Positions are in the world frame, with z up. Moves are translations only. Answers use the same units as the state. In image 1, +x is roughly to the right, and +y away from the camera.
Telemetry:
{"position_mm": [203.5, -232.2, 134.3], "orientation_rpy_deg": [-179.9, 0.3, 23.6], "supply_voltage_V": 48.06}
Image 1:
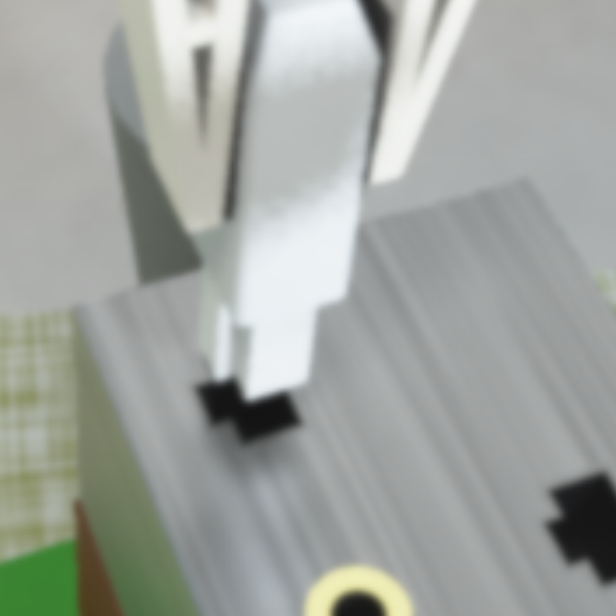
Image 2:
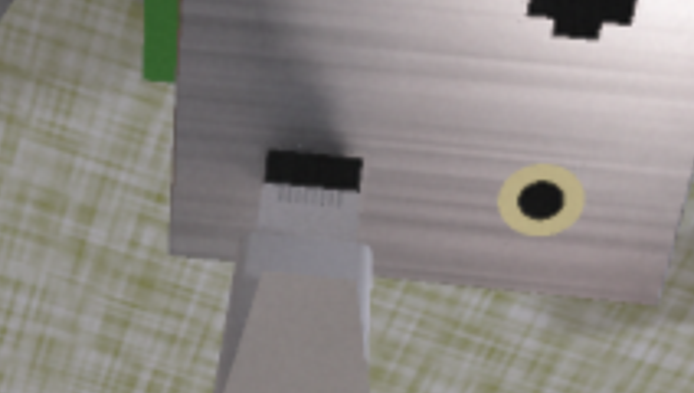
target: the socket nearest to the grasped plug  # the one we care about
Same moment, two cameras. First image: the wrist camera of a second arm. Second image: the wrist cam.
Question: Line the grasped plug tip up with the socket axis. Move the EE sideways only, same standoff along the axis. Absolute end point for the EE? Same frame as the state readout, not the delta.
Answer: [203.5, -232.2, 134.3]
